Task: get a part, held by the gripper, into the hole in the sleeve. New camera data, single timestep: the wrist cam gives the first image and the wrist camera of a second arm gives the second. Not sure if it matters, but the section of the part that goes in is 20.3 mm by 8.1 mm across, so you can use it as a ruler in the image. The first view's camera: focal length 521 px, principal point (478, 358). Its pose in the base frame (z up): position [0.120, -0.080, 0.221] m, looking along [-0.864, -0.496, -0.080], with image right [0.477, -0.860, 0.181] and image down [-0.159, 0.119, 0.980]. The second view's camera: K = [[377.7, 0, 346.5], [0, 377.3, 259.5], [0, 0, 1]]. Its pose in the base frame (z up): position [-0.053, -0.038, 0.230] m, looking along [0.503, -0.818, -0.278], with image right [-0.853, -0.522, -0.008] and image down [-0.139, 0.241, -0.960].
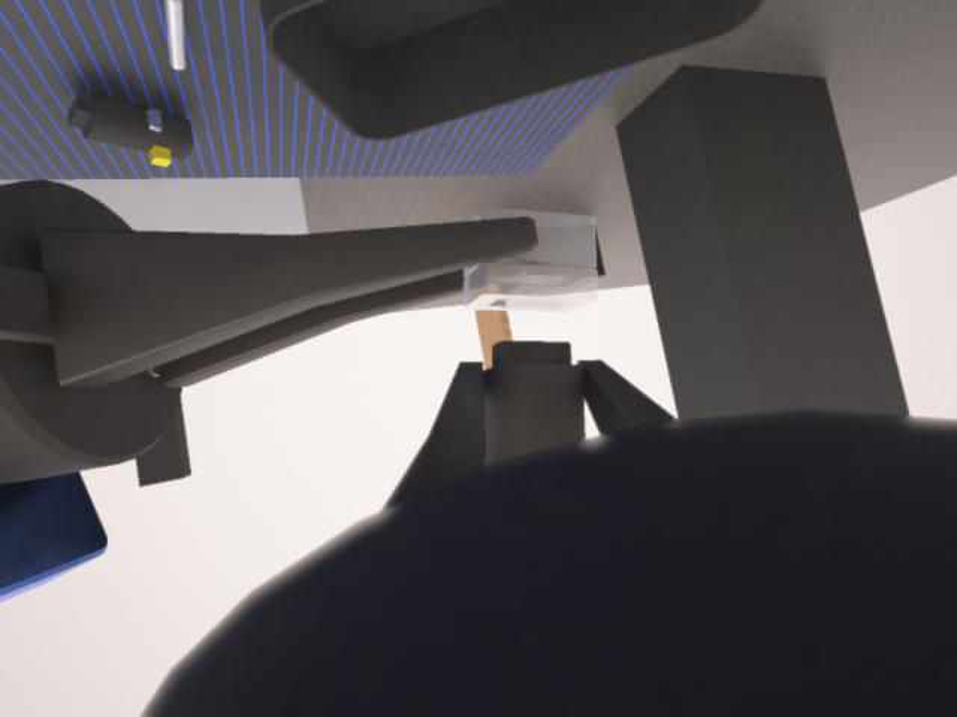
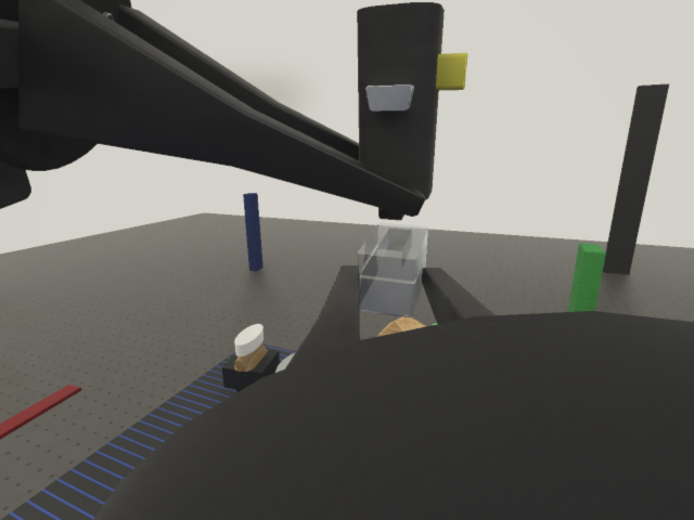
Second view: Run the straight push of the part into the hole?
Yes. It's lined up and straight, so guide it straight in.

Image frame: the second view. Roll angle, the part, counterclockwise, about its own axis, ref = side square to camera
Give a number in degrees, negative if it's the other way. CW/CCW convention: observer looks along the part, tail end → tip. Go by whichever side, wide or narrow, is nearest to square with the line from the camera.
-11

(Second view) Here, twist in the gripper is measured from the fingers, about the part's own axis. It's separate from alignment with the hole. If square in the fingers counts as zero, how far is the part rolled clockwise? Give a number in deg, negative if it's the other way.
16
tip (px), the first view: (531, 342)
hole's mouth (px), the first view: (529, 304)
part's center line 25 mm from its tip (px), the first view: (534, 433)
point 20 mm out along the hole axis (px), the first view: (531, 375)
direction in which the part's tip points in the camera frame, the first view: [-0.02, -1.00, 0.10]
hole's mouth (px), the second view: (395, 238)
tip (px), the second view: (396, 211)
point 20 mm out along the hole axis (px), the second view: (396, 186)
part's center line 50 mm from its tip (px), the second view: (400, 56)
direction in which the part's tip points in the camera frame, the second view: [0.03, 0.90, 0.42]
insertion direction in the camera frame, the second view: [0.03, 0.90, 0.43]
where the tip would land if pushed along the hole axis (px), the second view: (395, 238)
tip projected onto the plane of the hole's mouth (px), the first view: (529, 304)
